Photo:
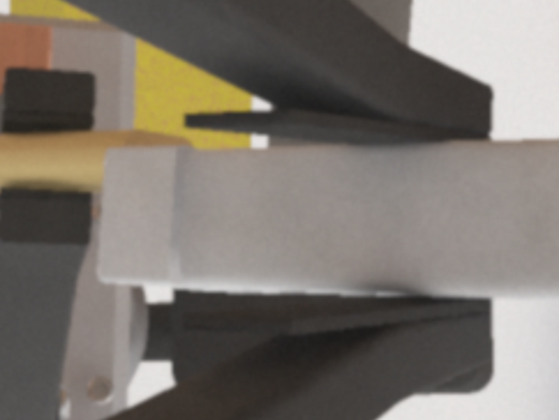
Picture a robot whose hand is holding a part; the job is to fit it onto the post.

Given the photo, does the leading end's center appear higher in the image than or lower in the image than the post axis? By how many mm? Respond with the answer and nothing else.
lower, 6.3 mm

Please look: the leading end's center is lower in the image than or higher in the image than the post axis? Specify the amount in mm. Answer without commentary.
lower, 6.3 mm

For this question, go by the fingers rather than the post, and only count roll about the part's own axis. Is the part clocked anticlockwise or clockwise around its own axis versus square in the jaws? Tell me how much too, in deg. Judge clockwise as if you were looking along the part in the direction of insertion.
clockwise, 5°

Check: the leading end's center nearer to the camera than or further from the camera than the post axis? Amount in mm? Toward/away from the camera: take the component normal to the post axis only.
nearer, 0.6 mm

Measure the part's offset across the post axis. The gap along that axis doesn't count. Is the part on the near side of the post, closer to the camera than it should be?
Yes

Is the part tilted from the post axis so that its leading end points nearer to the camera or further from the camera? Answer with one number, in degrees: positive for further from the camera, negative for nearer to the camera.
0
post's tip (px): (161, 161)
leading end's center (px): (162, 222)
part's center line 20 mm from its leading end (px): (328, 222)
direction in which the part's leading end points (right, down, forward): [-0.86, 0.00, 0.50]
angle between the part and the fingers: 90°

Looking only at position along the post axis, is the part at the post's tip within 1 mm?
yes
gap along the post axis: 0.5 mm
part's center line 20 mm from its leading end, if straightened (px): (328, 223)
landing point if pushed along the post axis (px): (158, 222)
